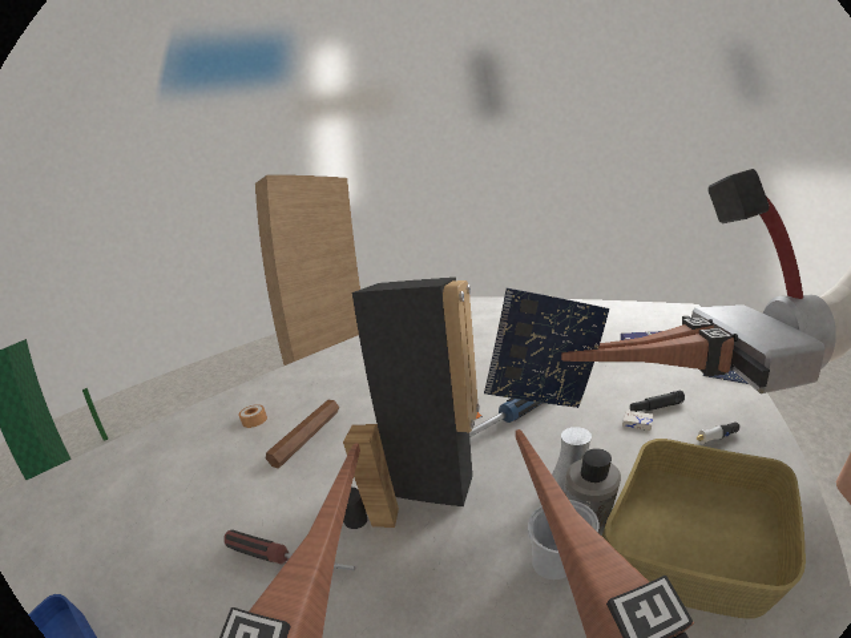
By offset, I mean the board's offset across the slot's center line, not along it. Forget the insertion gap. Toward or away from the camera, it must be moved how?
Toward the camera
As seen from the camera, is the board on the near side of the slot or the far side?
far
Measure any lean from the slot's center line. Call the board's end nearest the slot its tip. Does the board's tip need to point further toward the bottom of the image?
Yes
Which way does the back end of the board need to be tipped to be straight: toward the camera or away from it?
The back end needs to be tipped toward the camera.
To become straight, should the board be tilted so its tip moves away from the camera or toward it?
It should be tilted so its tip moves away from the camera.
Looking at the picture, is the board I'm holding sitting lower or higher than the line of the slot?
higher
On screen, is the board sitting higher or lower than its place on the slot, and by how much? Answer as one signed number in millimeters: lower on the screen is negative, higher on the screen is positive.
+8 mm
